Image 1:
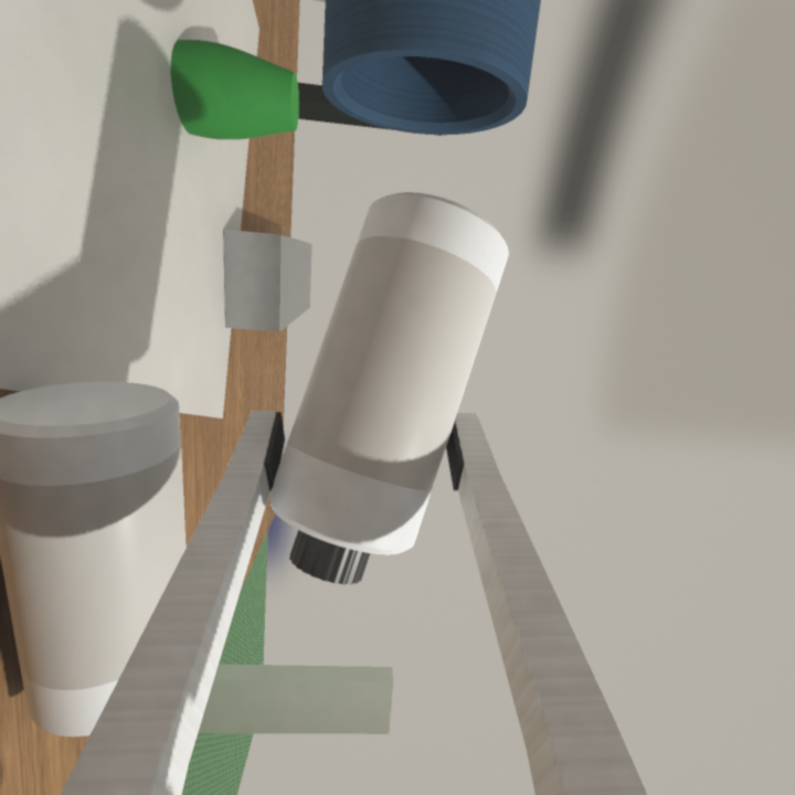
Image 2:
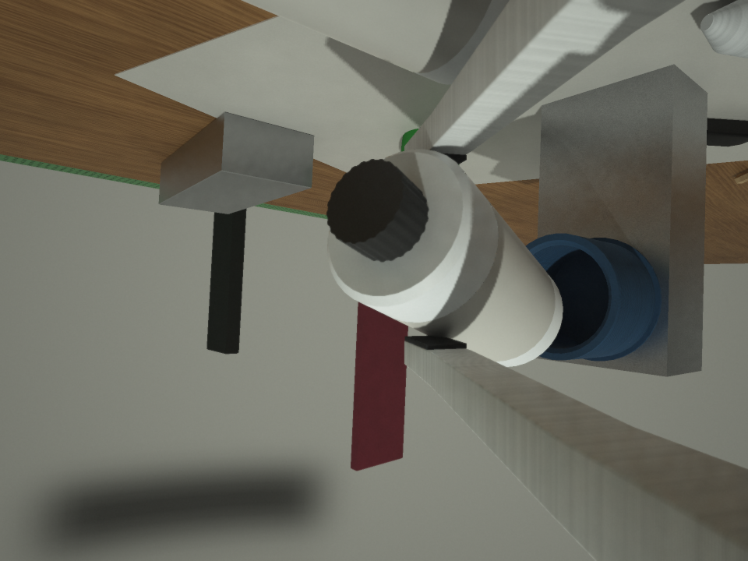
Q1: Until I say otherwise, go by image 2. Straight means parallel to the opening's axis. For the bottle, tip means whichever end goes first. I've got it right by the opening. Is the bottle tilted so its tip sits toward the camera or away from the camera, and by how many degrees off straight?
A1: Tip away from the camera, 16°

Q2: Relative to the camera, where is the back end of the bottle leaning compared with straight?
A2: Toward the camera

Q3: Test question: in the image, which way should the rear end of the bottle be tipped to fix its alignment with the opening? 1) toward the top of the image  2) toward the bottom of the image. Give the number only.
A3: 2

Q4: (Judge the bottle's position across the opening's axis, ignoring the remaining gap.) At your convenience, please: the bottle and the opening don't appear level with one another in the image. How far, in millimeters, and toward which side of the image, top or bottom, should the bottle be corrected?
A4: Toward the top, 7.8 mm
